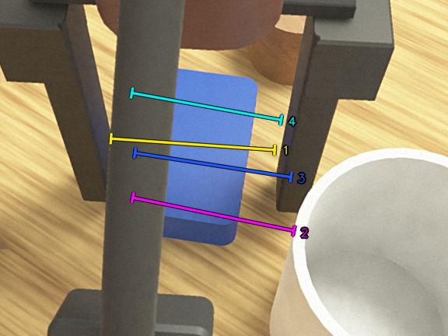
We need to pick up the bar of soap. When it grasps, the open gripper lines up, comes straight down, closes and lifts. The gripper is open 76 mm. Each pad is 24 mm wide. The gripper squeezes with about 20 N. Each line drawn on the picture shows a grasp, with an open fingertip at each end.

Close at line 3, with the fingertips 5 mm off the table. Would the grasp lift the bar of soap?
Yes
